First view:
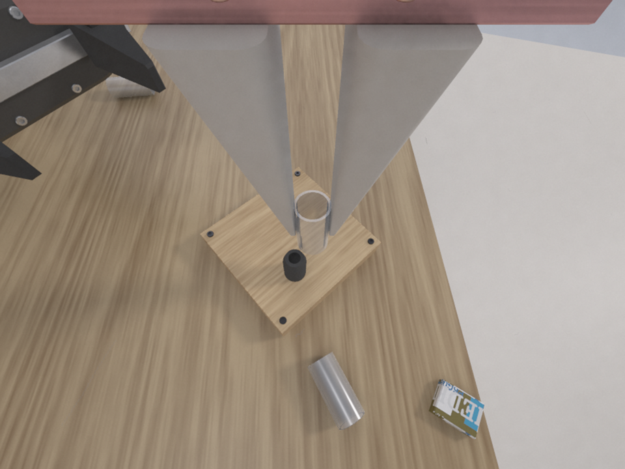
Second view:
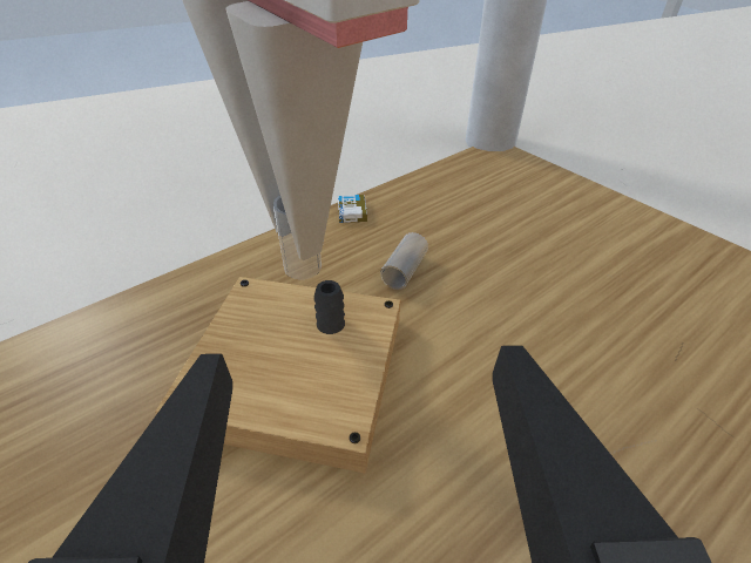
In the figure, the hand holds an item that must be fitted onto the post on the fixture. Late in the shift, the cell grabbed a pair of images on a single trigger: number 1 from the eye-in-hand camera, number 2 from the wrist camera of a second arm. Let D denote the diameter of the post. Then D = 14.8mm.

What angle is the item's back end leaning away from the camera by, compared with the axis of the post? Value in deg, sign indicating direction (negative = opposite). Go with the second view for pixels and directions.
-3
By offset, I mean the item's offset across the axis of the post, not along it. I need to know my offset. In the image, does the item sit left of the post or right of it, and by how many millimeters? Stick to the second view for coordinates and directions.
Left of it, 10.9 mm
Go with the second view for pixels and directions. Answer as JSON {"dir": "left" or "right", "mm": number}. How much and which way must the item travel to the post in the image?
{"dir": "right", "mm": 10.9}
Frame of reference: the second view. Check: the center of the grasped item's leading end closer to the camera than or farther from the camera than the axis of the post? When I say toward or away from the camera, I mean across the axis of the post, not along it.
Farther
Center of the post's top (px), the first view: [294, 257]
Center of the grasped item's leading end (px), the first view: [312, 241]
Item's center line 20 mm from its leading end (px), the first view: [312, 223]
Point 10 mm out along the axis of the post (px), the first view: [294, 251]
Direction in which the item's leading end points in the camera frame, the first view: [0.00, 0.47, 0.88]
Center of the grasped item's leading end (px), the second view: [302, 267]
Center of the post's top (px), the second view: [328, 288]
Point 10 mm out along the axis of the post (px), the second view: [326, 272]
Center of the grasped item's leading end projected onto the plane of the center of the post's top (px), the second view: [304, 282]
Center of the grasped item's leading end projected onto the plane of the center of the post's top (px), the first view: [311, 247]
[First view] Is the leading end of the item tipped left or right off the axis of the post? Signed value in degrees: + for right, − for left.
3
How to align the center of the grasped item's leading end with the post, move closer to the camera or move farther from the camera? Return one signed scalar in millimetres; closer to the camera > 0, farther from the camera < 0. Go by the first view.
7.1
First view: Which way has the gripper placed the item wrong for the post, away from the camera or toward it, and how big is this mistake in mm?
Away from the camera, 7.1 mm.
